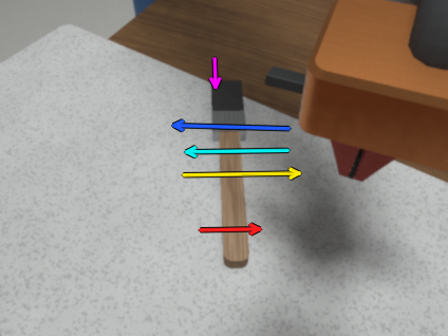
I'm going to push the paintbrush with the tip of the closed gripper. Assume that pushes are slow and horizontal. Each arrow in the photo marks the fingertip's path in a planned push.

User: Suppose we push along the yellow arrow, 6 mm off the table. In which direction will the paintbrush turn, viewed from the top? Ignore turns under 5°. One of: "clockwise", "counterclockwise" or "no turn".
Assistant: counterclockwise
